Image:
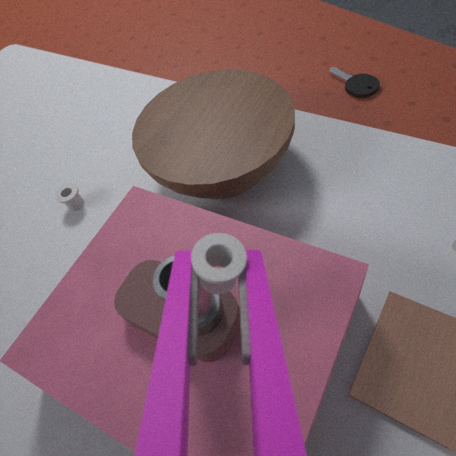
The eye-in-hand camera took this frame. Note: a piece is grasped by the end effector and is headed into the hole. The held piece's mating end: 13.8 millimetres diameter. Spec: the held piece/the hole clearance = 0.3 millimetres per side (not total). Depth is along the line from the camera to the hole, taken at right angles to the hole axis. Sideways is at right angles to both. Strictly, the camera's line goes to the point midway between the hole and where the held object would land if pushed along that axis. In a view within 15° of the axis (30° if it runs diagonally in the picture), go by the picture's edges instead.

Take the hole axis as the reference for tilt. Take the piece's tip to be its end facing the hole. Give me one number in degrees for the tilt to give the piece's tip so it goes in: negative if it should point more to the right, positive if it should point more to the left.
-11°
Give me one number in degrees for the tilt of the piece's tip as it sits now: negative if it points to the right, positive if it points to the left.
+11°
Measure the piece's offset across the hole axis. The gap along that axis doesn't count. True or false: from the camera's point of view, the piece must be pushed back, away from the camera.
True
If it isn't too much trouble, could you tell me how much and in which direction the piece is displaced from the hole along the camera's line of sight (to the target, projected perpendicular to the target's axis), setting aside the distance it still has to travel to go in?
11.8 mm toward the camera
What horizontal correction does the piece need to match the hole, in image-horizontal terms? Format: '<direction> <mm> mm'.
left 13.6 mm
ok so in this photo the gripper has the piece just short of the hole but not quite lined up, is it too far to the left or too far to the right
too far to the right
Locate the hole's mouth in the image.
x=176, y=276
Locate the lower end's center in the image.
x=217, y=277
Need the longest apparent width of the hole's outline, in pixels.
37 px
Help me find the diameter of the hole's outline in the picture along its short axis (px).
31 px
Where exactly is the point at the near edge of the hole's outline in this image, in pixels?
x=183, y=290
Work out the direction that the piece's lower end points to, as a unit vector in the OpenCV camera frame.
[-0.04, 0.55, 0.83]
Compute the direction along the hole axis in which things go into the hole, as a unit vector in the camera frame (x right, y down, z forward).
[0.17, 0.54, 0.82]
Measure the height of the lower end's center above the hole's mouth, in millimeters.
4.3 mm
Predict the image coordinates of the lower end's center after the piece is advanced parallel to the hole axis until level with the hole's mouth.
x=220, y=282
